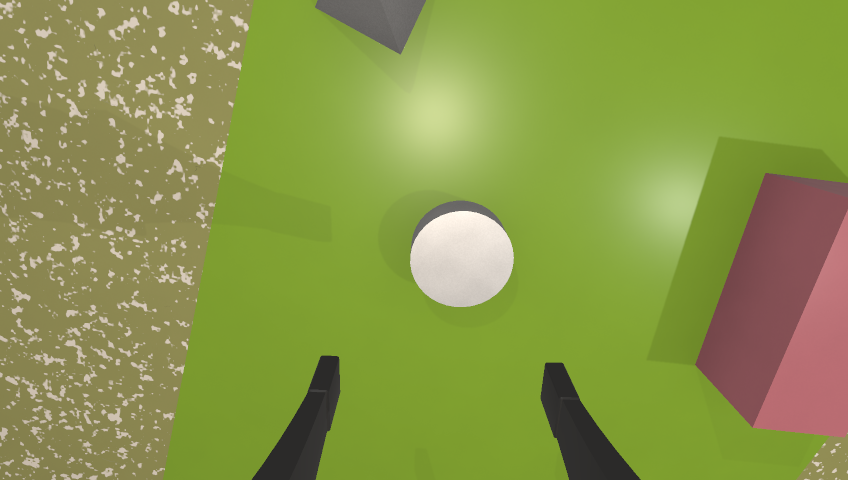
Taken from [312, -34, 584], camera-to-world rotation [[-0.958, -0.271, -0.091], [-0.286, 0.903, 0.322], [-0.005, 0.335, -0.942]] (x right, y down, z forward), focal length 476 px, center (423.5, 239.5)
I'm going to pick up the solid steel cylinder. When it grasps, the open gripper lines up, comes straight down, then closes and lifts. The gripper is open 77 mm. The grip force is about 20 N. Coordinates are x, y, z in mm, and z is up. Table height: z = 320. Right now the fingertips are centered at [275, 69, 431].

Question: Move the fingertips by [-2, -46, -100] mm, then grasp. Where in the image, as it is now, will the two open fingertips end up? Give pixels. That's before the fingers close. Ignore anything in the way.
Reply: [393, 197] and [533, 202]

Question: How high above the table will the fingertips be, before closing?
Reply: 10 mm

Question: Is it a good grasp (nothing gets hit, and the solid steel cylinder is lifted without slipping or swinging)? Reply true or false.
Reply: false

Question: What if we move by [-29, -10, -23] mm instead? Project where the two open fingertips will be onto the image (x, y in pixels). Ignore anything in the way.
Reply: [421, 339] and [602, 344]

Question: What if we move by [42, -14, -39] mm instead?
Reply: [269, 272] and [444, 277]
